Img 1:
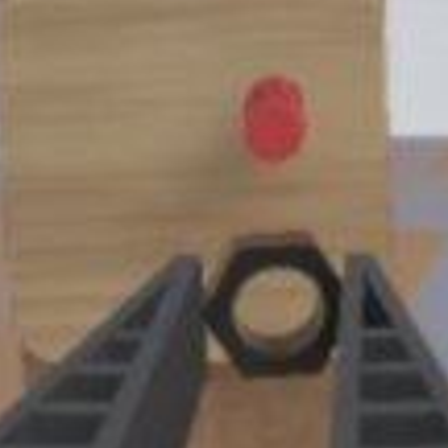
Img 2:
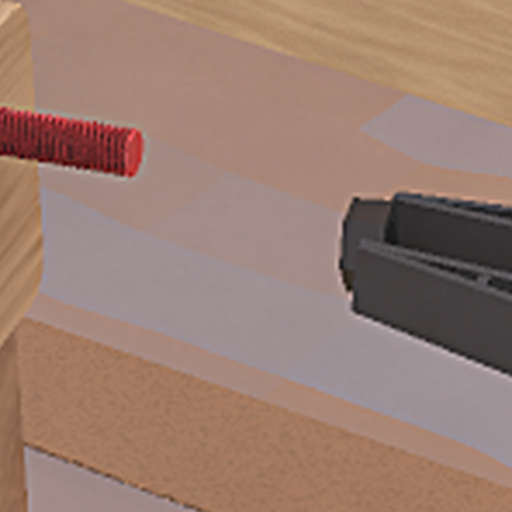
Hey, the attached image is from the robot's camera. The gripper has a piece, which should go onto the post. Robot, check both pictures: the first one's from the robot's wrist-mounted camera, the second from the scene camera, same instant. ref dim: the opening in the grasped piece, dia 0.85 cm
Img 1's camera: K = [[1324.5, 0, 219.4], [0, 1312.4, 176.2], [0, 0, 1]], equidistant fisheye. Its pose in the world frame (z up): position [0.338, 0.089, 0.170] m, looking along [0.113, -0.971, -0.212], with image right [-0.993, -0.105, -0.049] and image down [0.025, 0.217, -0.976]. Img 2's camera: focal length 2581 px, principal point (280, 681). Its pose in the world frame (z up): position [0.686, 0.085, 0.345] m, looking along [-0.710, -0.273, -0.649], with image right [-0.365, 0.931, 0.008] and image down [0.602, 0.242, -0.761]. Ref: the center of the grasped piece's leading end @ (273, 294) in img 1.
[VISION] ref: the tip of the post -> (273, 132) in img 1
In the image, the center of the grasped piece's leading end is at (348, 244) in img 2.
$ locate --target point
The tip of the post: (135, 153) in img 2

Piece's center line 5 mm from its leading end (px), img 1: (277, 307)
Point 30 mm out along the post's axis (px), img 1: (272, 185)
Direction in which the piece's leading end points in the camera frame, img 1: [-0.04, -0.16, 0.99]
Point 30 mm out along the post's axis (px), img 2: (314, 183)
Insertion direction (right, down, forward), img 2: [-0.95, -0.20, 0.23]
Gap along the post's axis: 36.0 mm
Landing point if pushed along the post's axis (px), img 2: (136, 207)
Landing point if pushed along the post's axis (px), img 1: (274, 208)

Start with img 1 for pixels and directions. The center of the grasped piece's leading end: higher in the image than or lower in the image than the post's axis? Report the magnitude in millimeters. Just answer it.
9.7 mm lower

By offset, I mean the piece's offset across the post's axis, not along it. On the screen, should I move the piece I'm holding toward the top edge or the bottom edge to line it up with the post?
top

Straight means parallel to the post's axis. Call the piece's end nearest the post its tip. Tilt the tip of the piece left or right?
Right

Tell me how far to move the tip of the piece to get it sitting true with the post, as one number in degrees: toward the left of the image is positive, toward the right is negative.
-5°

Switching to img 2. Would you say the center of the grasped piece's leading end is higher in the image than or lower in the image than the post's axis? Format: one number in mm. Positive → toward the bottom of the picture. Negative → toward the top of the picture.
8.4

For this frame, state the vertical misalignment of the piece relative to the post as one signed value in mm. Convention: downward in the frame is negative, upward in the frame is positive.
-8.4 mm
